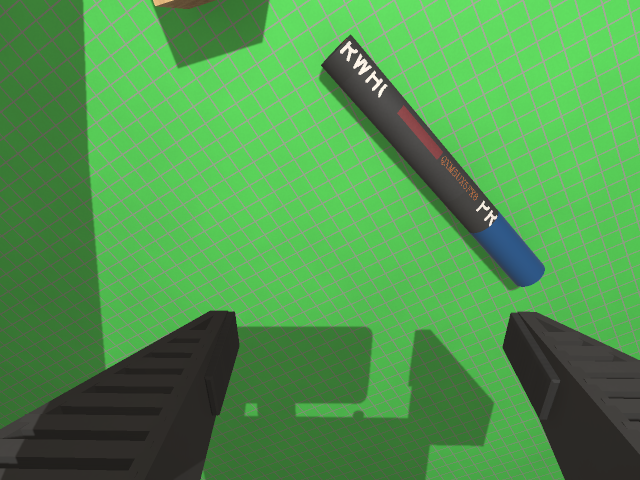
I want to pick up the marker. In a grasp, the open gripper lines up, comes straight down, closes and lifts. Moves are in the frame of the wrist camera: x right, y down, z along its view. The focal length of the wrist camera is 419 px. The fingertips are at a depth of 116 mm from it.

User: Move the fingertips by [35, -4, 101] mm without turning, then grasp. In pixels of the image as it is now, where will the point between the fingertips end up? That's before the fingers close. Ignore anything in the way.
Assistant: [414, 279]

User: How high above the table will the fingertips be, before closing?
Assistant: 2 mm

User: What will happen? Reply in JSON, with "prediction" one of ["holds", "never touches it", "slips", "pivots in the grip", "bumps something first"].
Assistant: {"prediction": "bumps something first"}
